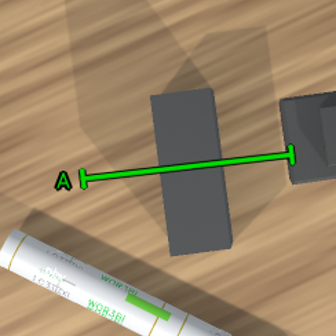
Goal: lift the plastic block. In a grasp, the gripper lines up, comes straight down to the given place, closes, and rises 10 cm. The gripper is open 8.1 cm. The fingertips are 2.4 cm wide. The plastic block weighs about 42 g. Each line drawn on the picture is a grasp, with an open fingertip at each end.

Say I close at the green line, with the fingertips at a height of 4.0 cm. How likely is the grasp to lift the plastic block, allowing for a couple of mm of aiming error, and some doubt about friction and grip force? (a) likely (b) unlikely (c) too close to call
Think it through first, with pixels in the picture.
Open fingertips: (83, 178) and (291, 154)
Way in: clear.
Between the pads: nothing. They close 1.0 cm short of it.
Answer: b
